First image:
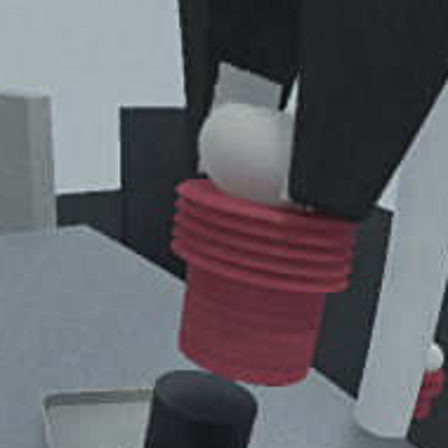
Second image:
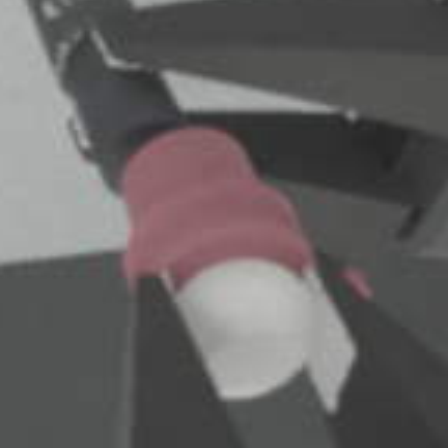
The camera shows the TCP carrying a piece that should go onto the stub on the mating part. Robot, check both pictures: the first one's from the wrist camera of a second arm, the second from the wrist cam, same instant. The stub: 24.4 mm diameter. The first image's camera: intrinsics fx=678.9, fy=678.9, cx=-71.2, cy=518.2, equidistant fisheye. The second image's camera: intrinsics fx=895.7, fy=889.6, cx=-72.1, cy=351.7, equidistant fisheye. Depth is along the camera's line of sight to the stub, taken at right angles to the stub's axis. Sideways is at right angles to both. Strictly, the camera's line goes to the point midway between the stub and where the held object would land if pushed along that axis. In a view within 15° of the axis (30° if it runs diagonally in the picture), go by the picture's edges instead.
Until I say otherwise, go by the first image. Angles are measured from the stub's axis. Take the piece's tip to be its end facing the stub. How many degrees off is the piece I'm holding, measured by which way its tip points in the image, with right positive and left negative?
2°
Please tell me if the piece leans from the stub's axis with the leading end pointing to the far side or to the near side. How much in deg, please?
Near side, 1°
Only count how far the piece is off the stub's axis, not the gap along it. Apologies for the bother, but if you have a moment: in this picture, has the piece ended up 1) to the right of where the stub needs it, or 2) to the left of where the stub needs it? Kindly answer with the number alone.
1
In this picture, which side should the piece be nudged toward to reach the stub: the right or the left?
It should be nudged toward the left.
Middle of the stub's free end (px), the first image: x=206, y=395
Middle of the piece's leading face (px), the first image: x=243, y=356
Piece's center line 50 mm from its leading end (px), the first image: x=277, y=123
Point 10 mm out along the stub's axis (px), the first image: x=215, y=355
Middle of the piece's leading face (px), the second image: x=184, y=179
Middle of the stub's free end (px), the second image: x=150, y=162
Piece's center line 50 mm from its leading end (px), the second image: x=249, y=355
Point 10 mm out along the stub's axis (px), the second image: x=162, y=190
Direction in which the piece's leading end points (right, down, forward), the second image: [-0.06, -0.78, 0.62]
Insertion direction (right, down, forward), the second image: [-0.10, -0.77, 0.63]
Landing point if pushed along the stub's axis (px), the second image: x=169, y=146
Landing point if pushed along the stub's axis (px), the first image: x=232, y=402
